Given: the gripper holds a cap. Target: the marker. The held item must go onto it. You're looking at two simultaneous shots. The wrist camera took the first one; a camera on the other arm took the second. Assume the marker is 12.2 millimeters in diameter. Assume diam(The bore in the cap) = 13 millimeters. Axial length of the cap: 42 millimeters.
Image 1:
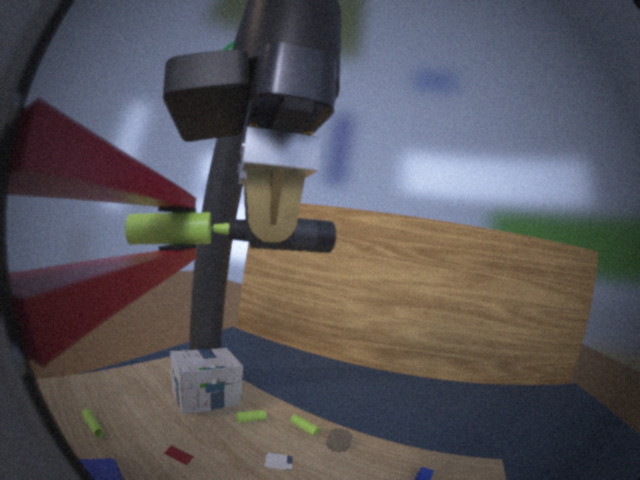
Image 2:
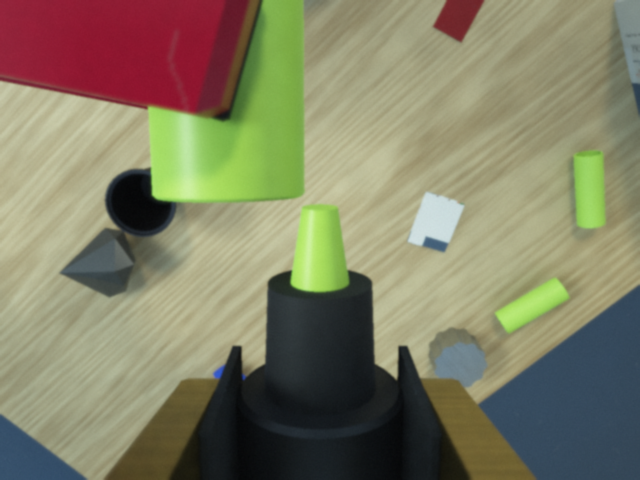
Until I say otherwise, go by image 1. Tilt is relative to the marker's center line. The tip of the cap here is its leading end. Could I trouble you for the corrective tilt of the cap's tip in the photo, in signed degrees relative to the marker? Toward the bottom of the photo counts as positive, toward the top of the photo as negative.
+4°
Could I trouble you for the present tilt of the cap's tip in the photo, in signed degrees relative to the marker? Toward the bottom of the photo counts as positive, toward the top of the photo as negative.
-4°
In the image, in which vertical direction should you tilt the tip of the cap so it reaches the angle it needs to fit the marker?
Down
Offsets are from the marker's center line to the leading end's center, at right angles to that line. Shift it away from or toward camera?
Away
